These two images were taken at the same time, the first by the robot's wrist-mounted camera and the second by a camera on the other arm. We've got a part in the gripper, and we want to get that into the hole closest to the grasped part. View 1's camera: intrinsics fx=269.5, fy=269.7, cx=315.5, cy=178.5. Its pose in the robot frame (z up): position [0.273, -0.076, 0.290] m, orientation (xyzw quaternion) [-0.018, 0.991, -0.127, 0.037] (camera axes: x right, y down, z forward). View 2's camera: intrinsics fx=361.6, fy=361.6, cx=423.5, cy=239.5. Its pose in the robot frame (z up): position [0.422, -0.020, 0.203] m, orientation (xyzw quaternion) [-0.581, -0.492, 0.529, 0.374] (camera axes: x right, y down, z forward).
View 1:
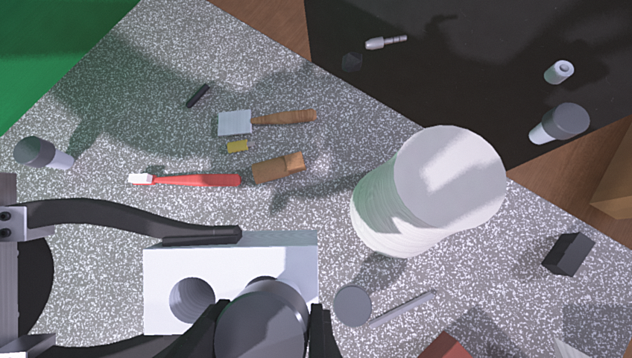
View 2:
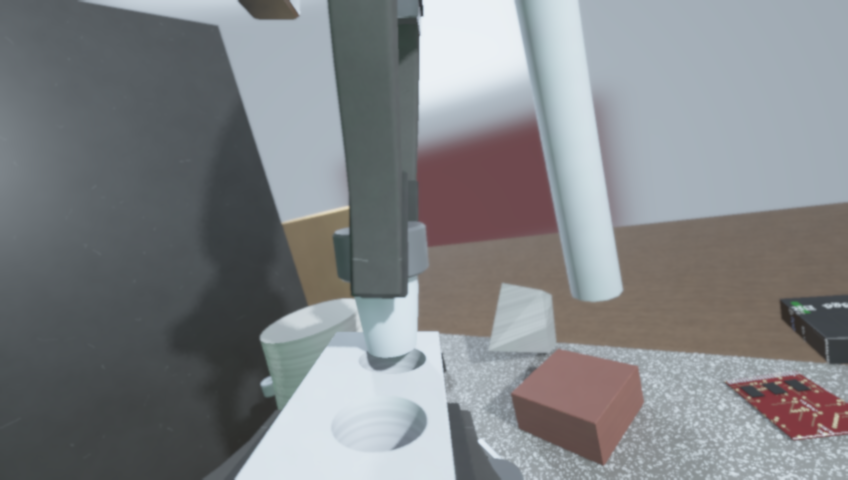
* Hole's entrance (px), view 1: (265, 298)
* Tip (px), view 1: (282, 297)
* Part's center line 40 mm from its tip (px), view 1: (261, 336)
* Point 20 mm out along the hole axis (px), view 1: (256, 319)
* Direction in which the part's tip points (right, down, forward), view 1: [0.06, 0.10, 0.99]
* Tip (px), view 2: (392, 345)
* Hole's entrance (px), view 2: (392, 358)
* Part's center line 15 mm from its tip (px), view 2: (387, 306)
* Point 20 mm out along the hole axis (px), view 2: (392, 301)
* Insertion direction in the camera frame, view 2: [0.00, 1.00, 0.09]
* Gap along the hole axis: 1 mm
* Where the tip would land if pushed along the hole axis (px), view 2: (392, 348)
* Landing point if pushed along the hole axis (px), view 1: (283, 296)
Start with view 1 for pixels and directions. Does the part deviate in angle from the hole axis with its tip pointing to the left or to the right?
Right
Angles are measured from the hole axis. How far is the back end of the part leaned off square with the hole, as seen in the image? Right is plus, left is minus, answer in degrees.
-5°
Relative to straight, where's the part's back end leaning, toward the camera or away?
It's leaning toward the camera.
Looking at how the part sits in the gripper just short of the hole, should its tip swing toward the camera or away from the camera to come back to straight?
Its tip should swing 4° toward the camera.
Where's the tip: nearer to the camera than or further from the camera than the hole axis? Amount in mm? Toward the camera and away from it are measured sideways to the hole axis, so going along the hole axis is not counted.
Nearer, 4 mm
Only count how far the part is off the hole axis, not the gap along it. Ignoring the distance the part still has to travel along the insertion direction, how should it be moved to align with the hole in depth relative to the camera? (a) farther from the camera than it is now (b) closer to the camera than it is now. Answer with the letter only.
a
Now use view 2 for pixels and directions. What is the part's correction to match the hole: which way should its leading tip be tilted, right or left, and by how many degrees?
Left, 5 degrees
